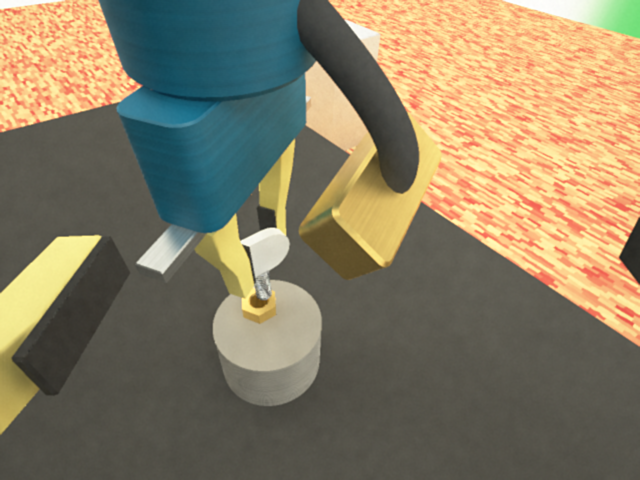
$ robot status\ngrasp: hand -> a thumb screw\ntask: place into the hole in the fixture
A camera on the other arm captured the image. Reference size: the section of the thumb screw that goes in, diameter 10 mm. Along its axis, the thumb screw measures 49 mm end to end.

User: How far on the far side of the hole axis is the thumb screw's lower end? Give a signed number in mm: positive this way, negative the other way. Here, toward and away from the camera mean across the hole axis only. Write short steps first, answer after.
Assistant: Leading end at (263, 293), hole at (258, 300)
Gap along the axis ≈ 0.4 mm
Pushed straight in, it lands at (264, 294)
Its miss has a component of 5.1 px further from the camera
Scale that way ≈ 1.3 px/mm
Offset = 5.1 / 1.3 = 3.9 mm
So: 3.9
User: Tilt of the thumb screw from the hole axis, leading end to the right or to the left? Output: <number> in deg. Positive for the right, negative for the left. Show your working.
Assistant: Leading end at (263, 293)
30 mm back along its center line: (258, 262)
If it were straight, that would be at (260, 260)
The difference has a component of 2.0 px to the left
At about 1.82 px/mm, that's 2.0 / 1.82 = 1.1 mm
Its top leans asin(1.1 / 30) = 2° that way, so its leading end points to the right
So: 2
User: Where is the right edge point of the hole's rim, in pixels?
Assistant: (267, 298)
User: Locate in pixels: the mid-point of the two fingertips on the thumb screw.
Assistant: (259, 262)
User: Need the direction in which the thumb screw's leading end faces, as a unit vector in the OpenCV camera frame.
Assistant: [-0.02, 0.67, 0.74]
